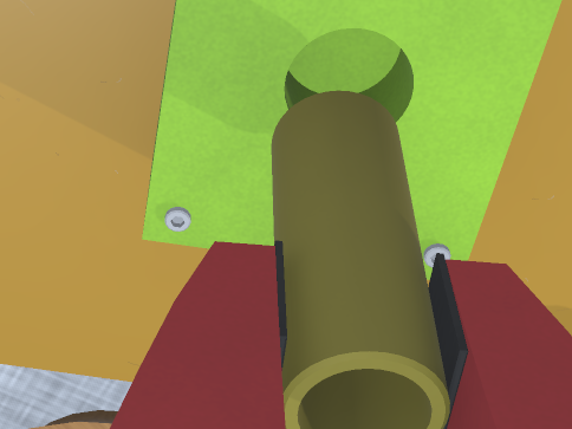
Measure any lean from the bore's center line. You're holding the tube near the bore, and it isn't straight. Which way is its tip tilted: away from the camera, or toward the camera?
toward
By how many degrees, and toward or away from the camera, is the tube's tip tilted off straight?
4 degrees, toward the camera.
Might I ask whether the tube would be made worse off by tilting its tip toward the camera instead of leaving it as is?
Yes
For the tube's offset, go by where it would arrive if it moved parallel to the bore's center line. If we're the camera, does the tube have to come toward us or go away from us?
toward us
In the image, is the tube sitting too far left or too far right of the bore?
Left
